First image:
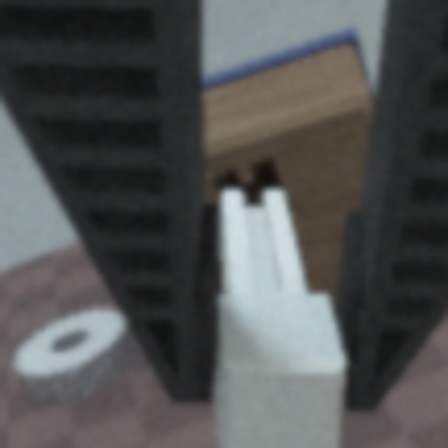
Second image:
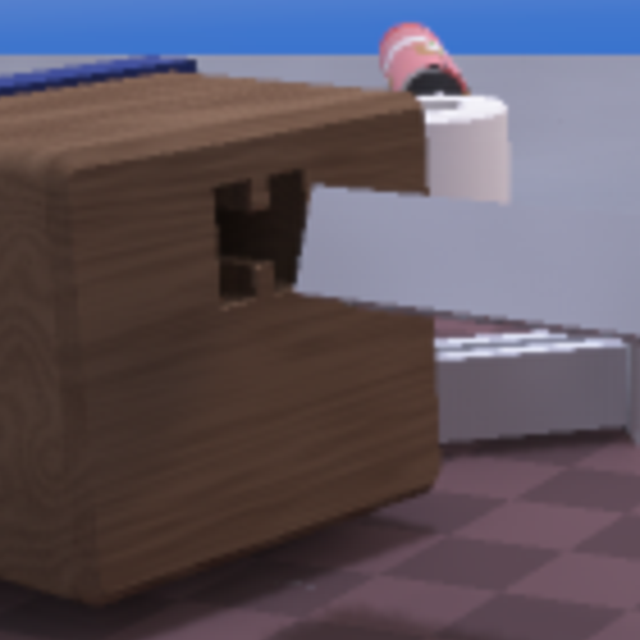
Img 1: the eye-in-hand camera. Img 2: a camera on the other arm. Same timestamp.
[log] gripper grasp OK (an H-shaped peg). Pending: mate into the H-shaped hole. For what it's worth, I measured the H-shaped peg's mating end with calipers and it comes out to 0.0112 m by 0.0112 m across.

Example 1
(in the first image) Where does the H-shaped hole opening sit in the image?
(251, 197)
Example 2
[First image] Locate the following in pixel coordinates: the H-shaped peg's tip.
(251, 218)
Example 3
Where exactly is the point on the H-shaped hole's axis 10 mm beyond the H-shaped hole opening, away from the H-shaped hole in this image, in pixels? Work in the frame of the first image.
(251, 216)
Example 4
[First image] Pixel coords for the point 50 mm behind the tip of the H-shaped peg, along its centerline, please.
(269, 338)
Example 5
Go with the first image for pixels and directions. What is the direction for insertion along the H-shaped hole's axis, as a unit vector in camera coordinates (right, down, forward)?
[0.05, -0.50, 0.86]
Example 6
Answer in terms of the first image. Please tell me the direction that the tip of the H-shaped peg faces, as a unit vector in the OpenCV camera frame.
[-0.01, -0.48, 0.88]
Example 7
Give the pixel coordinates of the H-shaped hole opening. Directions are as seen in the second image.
(263, 237)
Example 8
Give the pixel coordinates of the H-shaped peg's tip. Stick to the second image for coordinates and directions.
(336, 248)
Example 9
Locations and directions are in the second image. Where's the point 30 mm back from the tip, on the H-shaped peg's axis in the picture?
(568, 273)
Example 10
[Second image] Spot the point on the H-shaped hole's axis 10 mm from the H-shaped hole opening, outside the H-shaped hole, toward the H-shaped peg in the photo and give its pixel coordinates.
(329, 247)
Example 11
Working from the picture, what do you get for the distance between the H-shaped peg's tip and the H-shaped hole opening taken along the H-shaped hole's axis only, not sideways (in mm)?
11 mm
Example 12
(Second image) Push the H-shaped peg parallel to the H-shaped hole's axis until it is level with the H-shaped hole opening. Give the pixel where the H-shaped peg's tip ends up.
(263, 237)
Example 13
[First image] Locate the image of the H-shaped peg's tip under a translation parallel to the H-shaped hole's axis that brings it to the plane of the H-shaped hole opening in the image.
(251, 196)
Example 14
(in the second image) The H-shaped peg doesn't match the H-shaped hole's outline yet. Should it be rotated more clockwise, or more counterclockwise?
It should be rotated more counterclockwise.
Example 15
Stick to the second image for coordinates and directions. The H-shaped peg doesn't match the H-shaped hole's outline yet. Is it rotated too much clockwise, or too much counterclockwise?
It's rotated too much clockwise.
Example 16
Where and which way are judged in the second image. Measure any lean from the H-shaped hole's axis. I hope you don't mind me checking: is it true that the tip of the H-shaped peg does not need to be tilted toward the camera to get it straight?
Yes
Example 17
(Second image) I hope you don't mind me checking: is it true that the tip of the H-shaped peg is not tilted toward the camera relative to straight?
No
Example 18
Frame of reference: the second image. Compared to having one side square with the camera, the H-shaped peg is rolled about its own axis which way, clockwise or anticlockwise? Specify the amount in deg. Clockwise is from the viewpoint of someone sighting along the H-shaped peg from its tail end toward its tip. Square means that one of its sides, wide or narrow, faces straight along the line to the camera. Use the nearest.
clockwise, 5.8°
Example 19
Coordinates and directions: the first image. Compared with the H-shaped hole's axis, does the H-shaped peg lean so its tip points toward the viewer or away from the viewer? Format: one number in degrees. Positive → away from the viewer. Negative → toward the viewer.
1.6
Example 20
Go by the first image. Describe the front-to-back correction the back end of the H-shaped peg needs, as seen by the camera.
Leaning away from the camera
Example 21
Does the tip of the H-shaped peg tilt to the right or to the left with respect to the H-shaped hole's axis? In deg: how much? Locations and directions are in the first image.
left, 3.4°
